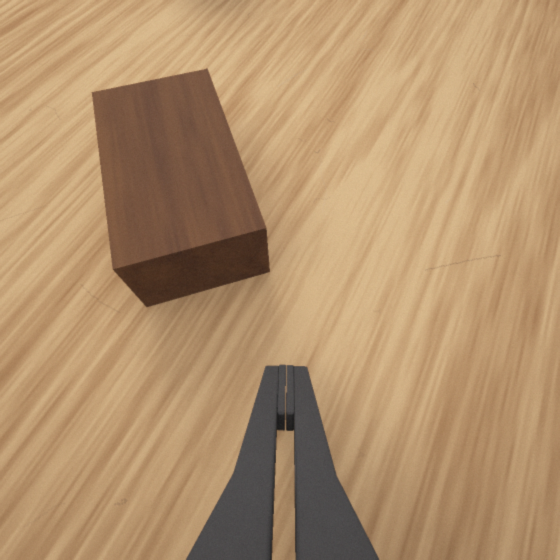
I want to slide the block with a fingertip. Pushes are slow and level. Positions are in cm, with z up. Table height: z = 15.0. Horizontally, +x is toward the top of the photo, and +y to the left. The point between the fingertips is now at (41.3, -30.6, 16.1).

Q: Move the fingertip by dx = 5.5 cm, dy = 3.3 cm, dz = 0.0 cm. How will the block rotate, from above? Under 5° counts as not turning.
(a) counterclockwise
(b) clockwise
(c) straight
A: c
